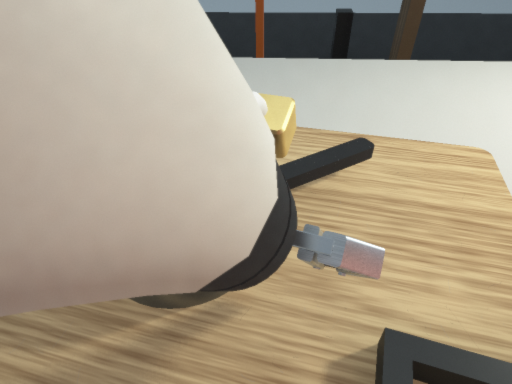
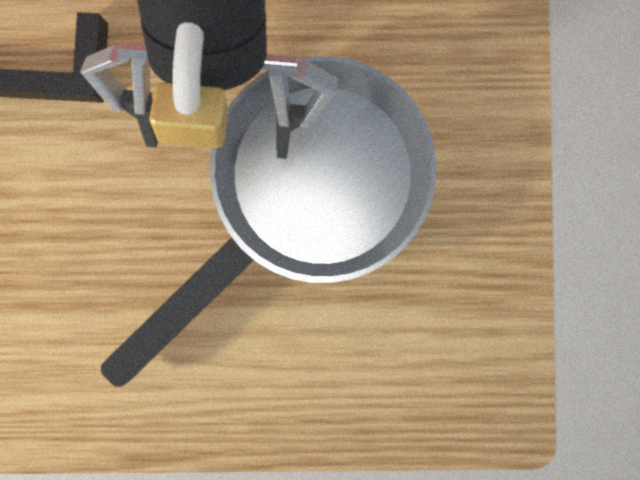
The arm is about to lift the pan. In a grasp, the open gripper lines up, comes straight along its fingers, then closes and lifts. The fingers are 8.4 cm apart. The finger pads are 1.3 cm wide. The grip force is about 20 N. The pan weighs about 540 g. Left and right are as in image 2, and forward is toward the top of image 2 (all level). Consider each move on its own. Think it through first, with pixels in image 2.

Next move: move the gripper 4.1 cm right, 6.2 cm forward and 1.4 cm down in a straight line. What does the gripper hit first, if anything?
Path of the gripper's tip: (217, 146) to (277, 64)
Height above the table: 3.5 cm to 2.1 cm
After 5.5 cm, a finger hits the pan at (322, 61).
Answer: The pan

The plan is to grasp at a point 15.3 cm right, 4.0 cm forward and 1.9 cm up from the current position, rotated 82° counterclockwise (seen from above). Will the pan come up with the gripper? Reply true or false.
Open fingertips: (425, 143) and (453, 23)
Their height above the table: 5.4 cm
Way in: clear.
Between the pads: nothing. They close 1.3 cm short of it.
Answer: false
